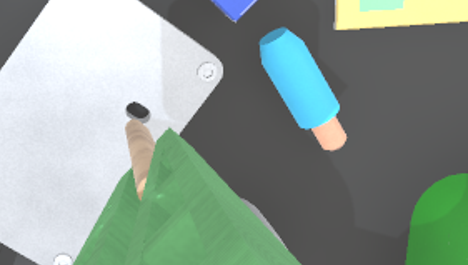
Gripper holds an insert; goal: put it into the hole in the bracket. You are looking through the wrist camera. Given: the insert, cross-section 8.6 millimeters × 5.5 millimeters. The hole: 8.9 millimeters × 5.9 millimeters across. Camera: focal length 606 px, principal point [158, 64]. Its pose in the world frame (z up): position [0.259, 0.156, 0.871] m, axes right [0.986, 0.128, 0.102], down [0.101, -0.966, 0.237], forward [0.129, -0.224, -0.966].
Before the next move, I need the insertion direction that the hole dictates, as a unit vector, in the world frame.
[0.00, 0.00, -1.00]
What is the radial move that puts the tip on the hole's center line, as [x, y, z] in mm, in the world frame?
[0.7, 2.2, 0.0]
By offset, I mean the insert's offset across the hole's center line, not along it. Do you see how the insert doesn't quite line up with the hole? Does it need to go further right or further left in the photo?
It needs to go further right.
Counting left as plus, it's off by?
1.3 mm
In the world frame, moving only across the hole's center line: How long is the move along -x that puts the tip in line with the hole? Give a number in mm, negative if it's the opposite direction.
-0.7
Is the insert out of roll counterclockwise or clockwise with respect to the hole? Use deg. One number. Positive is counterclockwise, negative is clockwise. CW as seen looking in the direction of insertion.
-6
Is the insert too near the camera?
No
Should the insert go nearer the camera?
Yes
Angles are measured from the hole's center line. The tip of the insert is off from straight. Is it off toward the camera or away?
away
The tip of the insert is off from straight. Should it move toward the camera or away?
toward
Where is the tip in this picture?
[137, 131]
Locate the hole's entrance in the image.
[138, 112]
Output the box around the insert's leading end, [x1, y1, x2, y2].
[125, 119, 150, 143]
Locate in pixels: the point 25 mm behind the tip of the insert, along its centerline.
[142, 145]
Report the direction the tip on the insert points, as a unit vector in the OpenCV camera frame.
[-0.08, -0.04, 1.00]
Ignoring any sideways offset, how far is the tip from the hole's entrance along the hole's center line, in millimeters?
11.9 mm
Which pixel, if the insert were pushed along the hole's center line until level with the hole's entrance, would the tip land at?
[135, 119]
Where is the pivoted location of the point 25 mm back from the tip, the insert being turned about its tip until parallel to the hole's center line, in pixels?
[144, 163]
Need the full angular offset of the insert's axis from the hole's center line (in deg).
12
